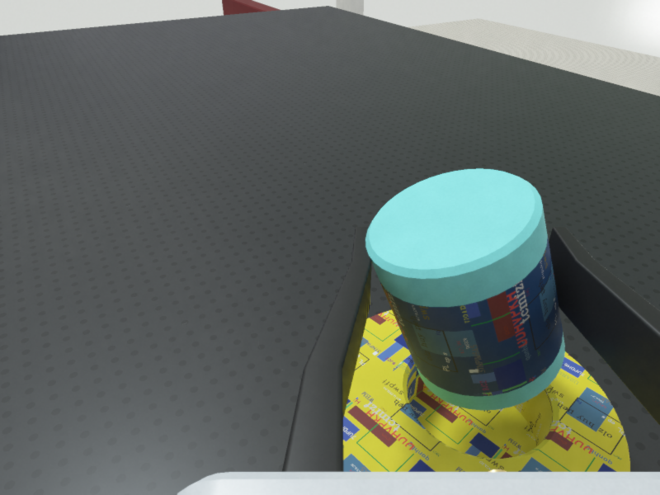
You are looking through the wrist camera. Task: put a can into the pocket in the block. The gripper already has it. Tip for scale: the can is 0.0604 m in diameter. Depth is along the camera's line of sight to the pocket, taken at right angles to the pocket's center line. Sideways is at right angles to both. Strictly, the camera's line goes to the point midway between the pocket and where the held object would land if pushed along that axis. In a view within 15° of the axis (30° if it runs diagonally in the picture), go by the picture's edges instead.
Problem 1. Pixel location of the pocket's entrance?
[478, 391]
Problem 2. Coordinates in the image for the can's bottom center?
[487, 350]
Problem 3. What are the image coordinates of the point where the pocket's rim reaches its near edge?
[464, 449]
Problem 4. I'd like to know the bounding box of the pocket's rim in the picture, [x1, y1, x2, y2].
[407, 340, 554, 455]
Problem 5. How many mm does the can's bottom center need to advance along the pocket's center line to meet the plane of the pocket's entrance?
25.0 mm
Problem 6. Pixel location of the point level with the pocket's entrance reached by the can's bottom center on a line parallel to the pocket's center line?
[477, 390]
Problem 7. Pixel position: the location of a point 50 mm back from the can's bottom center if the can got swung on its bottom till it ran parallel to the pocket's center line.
[510, 253]
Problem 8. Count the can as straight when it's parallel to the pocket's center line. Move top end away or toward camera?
away
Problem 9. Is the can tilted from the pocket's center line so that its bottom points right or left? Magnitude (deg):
Right, 19°
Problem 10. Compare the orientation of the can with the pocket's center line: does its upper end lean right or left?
Left
